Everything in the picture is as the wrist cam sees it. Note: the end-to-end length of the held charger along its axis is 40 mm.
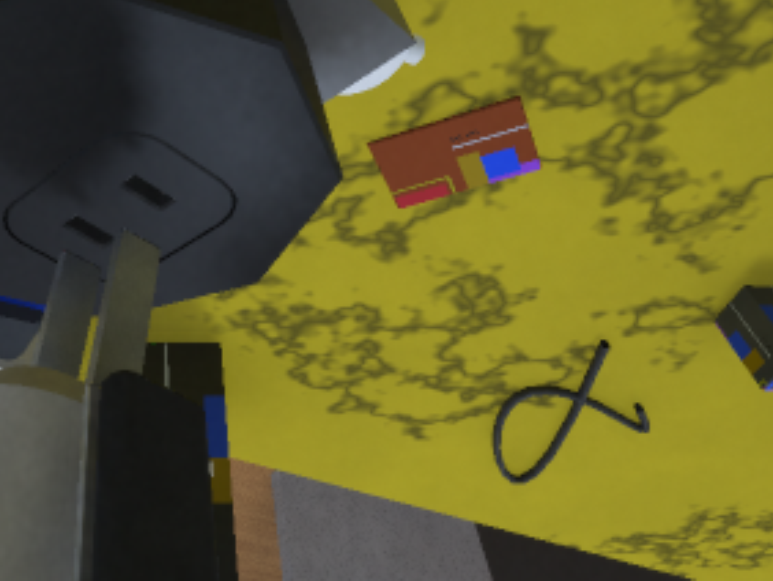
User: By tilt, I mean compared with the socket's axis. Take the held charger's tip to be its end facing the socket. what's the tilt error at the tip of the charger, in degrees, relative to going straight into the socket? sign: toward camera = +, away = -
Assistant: +10°

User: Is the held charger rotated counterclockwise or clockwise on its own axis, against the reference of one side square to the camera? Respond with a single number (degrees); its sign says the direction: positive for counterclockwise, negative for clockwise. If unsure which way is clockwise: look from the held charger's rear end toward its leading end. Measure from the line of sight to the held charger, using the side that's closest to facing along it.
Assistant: -33

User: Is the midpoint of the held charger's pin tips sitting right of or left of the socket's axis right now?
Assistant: Left

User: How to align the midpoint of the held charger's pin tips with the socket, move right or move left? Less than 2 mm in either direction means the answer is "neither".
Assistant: neither

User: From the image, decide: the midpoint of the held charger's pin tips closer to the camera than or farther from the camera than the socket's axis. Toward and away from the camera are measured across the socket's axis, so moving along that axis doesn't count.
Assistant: Closer

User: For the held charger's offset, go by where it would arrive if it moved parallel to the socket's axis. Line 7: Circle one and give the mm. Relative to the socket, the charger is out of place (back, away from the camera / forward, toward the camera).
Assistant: Forward, toward the camera, 3.5 mm

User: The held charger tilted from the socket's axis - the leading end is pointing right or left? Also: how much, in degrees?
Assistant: Right, 8°

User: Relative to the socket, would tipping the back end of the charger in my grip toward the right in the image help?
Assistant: Yes
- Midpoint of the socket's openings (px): (118, 213)
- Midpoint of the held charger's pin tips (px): (109, 248)

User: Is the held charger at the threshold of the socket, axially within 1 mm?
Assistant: No
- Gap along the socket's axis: 7.8 mm
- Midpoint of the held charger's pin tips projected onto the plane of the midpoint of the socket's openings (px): (112, 198)
